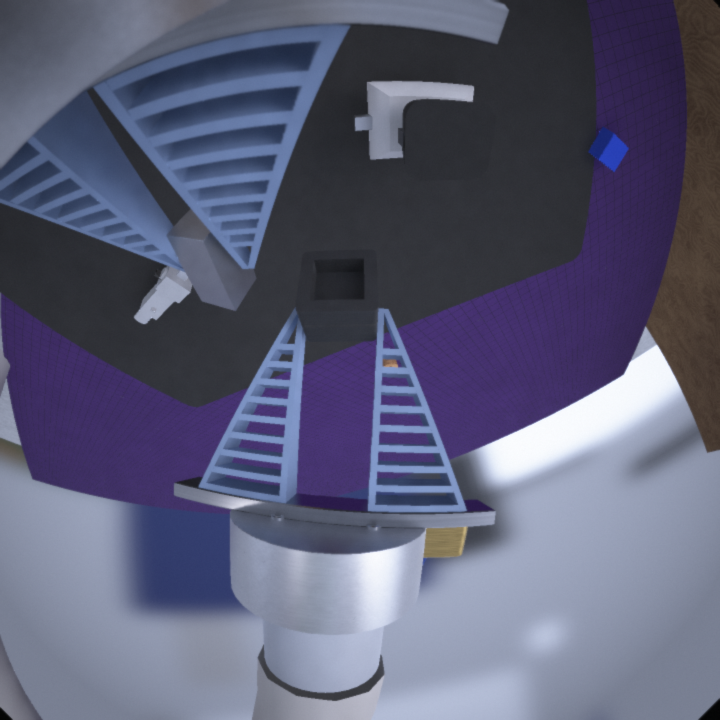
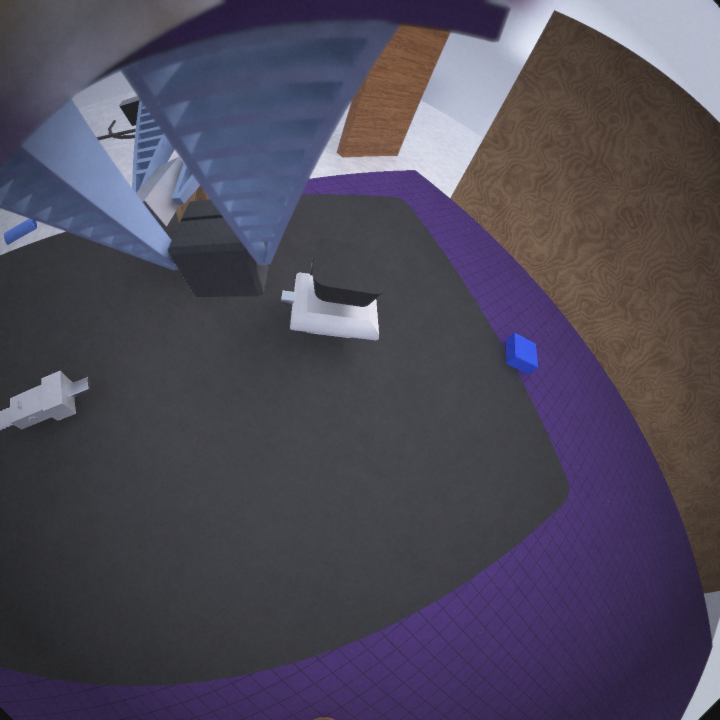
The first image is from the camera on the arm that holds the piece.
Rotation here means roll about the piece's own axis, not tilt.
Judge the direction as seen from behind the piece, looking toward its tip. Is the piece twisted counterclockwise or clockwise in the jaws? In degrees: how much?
clockwise, 18°

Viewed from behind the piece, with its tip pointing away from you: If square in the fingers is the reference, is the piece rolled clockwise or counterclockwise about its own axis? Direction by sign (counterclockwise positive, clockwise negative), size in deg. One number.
-18
